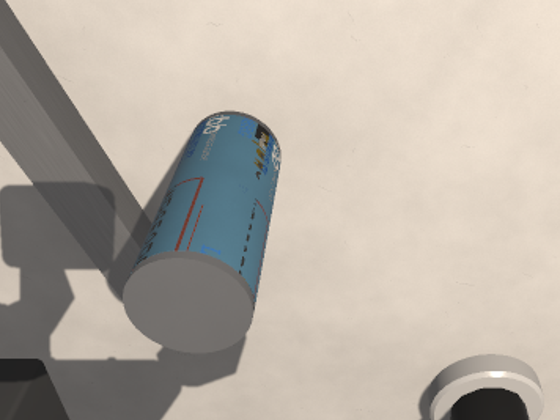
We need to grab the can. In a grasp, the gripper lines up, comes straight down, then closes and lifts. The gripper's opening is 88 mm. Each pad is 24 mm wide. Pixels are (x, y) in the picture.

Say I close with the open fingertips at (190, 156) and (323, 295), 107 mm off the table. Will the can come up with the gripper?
No.
